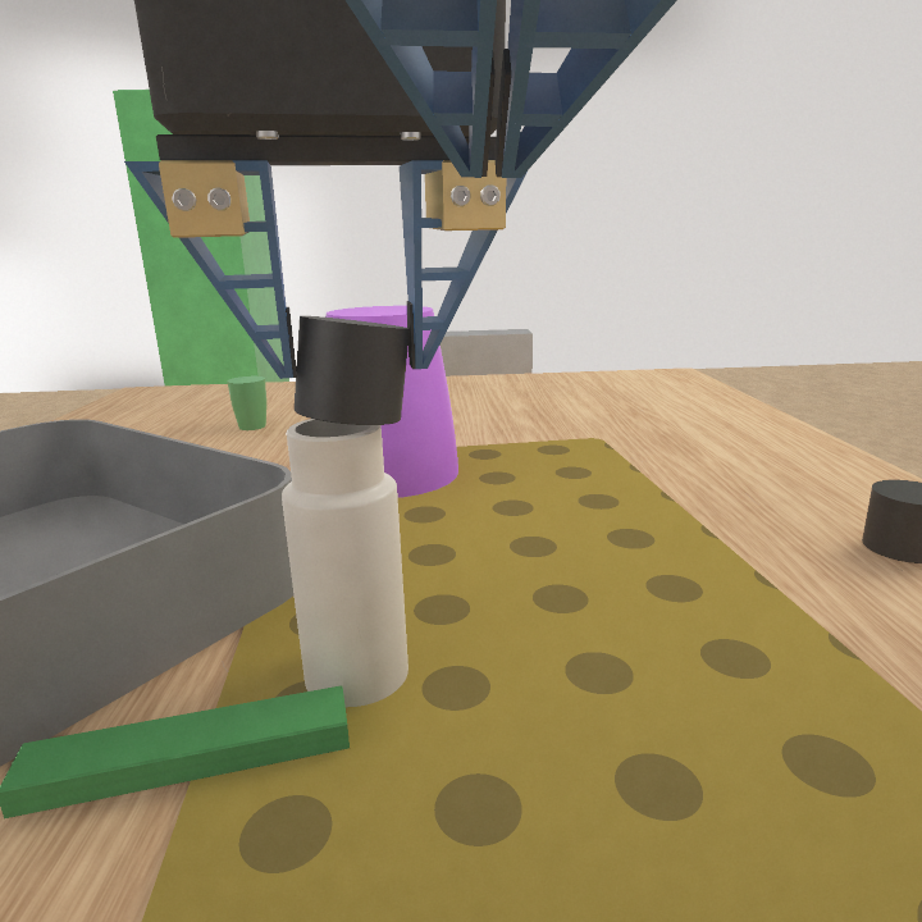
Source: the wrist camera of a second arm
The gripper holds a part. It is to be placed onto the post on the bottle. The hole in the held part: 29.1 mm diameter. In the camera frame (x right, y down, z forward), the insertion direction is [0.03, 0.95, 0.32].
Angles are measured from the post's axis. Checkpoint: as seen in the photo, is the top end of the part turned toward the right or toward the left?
right

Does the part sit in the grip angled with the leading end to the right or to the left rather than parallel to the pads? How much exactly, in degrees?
Left, 9°

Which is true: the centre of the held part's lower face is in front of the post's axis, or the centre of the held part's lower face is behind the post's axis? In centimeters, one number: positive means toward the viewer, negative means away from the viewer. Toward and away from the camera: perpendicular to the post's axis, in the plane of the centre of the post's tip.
-0.17

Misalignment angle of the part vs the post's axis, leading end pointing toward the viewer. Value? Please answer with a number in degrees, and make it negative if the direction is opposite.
4

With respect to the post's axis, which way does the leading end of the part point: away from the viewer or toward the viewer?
Toward

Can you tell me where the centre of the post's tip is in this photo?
x=334, y=426

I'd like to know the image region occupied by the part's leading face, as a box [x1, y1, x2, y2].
[293, 405, 400, 425]

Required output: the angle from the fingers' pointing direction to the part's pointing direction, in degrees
12°

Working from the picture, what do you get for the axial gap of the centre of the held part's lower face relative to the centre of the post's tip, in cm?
0.29 cm

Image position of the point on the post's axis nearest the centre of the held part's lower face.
x=333, y=417

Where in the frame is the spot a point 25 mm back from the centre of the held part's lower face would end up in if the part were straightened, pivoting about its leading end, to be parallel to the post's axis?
x=340, y=331
